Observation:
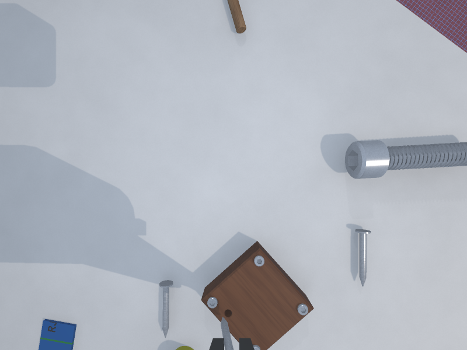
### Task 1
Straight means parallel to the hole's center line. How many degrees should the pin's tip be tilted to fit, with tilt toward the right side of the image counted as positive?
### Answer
11°
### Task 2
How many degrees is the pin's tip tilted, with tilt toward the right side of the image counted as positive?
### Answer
-11°
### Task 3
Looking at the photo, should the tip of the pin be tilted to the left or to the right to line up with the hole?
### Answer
To the right.
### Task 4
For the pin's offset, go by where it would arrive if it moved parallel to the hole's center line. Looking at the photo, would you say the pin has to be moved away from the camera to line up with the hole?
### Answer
No
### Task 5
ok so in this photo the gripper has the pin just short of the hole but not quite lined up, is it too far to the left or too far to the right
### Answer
too far to the left
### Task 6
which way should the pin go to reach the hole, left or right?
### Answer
right
